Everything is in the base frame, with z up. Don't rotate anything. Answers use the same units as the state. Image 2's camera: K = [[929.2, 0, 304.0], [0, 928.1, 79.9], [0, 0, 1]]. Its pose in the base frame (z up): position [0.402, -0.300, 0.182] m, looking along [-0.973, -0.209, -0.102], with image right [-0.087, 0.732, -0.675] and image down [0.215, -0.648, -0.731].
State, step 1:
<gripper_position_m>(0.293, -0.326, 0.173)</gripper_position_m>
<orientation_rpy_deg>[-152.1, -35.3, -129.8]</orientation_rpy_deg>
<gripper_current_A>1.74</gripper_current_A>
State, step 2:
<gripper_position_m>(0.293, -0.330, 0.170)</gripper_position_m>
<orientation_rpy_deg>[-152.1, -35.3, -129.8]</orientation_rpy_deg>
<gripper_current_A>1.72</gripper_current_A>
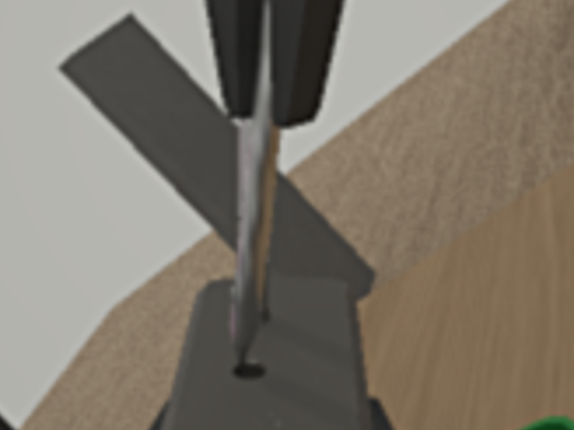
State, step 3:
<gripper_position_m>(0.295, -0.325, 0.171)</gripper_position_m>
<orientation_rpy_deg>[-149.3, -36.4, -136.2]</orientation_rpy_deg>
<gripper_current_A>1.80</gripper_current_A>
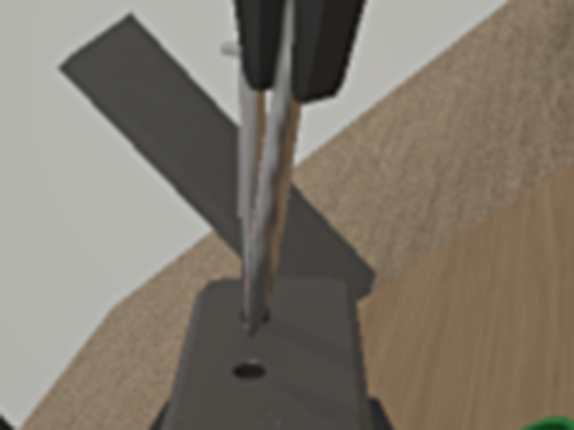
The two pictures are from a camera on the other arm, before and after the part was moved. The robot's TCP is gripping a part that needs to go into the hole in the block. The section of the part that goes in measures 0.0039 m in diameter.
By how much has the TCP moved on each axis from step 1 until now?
(0.002, 0.001, -0.002)
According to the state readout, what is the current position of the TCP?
(0.295, -0.325, 0.171)
